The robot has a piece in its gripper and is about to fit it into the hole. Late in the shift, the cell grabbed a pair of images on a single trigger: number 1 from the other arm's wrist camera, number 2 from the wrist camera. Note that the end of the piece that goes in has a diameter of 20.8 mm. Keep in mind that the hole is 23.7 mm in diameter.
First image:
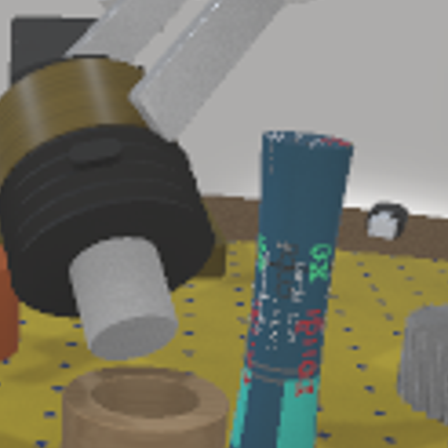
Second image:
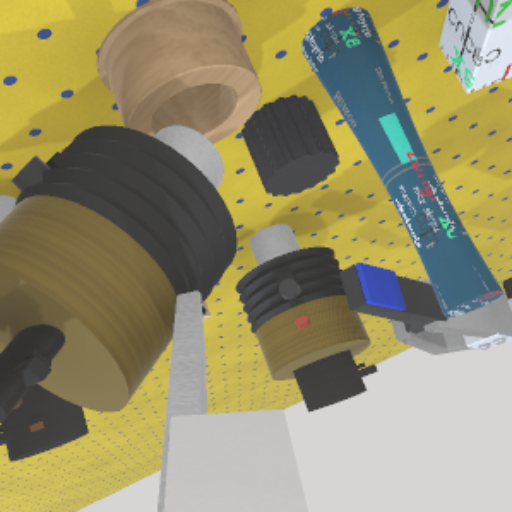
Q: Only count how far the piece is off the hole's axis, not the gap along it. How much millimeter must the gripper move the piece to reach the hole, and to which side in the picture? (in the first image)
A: 3.5 mm to the right

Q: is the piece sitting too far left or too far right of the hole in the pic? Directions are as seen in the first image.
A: too far left

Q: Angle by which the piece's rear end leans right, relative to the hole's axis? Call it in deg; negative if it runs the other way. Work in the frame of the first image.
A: -17

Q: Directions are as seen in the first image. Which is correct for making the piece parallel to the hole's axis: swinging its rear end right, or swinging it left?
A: Right

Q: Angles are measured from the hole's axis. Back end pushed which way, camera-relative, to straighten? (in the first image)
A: Toward the camera.

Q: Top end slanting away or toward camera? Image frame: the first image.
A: away

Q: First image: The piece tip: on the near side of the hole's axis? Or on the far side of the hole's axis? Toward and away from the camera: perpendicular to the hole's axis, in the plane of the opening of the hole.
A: Far side

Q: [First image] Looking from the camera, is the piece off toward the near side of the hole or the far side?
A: Far side
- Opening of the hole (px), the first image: (146, 395)
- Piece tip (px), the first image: (134, 338)
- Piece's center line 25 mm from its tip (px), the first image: (109, 246)
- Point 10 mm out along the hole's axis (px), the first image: (149, 353)
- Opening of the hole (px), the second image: (195, 114)
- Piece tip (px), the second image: (190, 157)
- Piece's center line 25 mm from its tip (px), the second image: (137, 220)
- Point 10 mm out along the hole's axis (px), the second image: (207, 145)
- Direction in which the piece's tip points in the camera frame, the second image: [0.52, -0.68, 0.52]
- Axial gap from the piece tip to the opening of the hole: 11.9 mm
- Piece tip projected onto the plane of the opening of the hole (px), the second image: (176, 120)
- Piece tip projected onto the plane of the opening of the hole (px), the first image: (130, 388)
